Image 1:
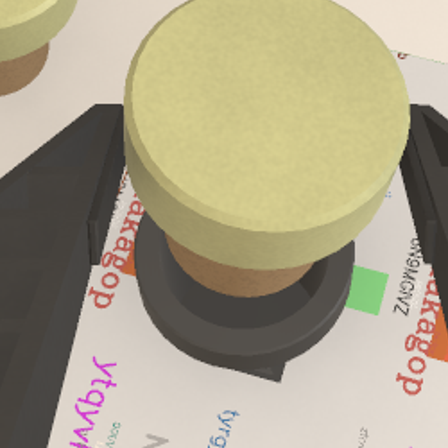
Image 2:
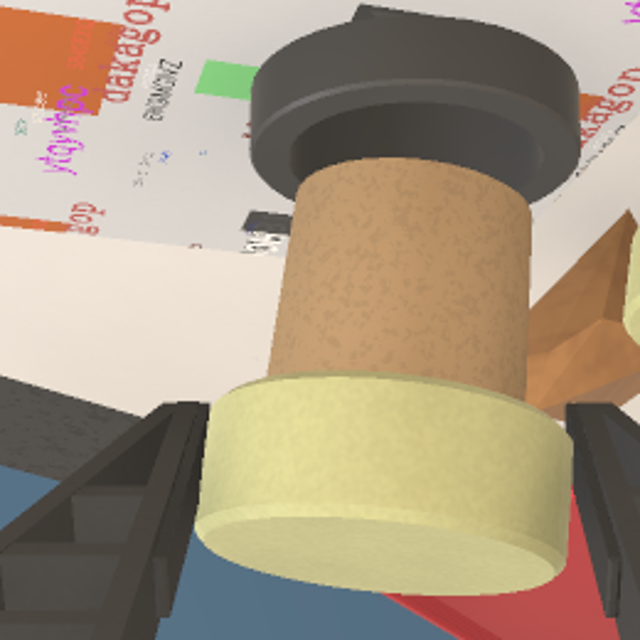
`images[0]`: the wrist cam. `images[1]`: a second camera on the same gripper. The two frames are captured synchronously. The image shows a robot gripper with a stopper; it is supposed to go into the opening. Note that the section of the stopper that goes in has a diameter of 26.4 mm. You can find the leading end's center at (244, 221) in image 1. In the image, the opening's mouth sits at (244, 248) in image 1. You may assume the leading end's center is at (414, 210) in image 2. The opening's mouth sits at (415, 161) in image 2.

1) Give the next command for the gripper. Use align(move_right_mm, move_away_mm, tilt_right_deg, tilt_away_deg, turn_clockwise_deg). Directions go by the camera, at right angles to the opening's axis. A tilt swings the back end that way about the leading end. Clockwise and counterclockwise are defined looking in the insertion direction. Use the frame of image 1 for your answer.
align(-0.2, -2.6, -5, 0, 0)
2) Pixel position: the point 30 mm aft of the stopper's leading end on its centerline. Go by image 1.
(263, 126)
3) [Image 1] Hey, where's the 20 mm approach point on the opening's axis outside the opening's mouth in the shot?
(242, 190)
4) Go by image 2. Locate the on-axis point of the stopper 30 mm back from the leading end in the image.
(386, 485)
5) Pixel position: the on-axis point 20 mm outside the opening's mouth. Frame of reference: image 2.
(416, 342)
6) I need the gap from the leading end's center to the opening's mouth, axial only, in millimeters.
4 mm
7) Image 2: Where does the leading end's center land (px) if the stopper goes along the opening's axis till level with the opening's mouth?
(414, 172)
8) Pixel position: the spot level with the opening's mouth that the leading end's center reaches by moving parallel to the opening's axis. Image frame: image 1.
(245, 233)
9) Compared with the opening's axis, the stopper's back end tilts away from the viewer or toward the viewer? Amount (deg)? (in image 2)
0 degrees
